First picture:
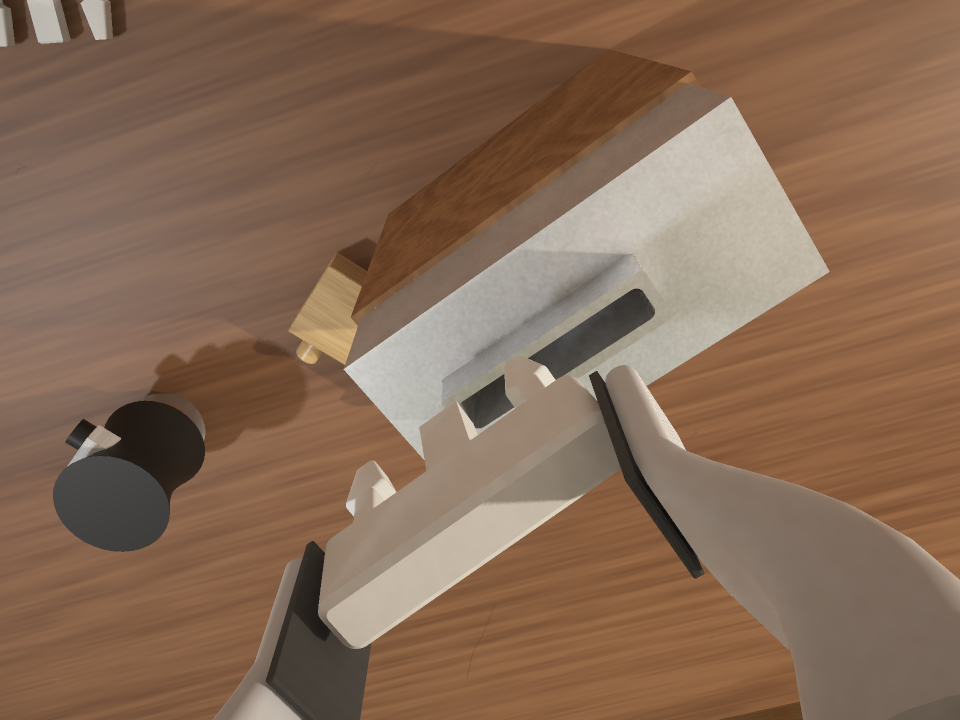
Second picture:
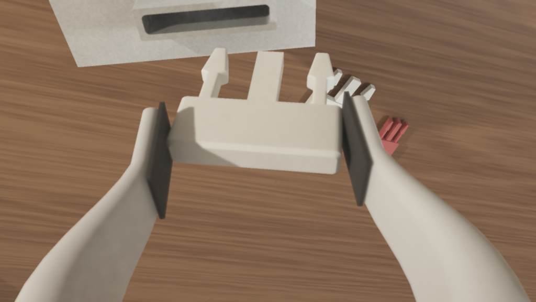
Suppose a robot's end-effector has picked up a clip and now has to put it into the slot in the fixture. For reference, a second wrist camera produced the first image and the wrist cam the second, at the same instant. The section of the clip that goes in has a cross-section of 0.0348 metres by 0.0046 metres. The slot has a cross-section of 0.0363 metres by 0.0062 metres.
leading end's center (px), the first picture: [446, 424]
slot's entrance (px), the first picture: [554, 361]
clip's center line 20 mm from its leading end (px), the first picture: [459, 475]
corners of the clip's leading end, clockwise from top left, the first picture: [354, 471], [521, 353], [537, 377], [372, 493]
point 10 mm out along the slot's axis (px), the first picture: [561, 387]
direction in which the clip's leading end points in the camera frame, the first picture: [-0.12, -0.25, 0.96]
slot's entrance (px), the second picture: [206, 19]
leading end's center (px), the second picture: [271, 57]
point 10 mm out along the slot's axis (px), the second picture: [205, 37]
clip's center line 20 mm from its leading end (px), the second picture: [261, 107]
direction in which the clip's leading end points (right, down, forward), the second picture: [0.12, -0.75, 0.65]
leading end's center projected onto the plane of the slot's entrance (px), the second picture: [268, 35]
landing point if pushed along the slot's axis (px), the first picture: [447, 388]

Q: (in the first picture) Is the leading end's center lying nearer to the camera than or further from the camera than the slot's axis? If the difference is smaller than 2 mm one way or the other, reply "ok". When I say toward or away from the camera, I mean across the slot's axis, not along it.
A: further

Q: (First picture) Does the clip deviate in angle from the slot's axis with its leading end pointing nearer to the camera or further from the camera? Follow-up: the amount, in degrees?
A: 9° further

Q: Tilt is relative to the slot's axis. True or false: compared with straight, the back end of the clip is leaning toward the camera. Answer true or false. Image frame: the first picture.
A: true

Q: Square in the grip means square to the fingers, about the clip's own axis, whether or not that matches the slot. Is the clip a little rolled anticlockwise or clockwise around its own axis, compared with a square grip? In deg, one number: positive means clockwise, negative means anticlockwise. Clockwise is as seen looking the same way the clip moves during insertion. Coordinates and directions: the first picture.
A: 0

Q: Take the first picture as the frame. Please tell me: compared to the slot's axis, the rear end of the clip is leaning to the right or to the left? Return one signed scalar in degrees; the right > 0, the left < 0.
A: 7

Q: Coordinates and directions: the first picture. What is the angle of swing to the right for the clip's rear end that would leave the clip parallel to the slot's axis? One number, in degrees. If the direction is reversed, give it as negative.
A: -7

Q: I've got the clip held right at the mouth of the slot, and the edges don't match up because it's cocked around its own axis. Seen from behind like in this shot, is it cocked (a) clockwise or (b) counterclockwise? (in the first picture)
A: a

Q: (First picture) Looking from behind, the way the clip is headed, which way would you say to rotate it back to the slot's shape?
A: Counterclockwise.
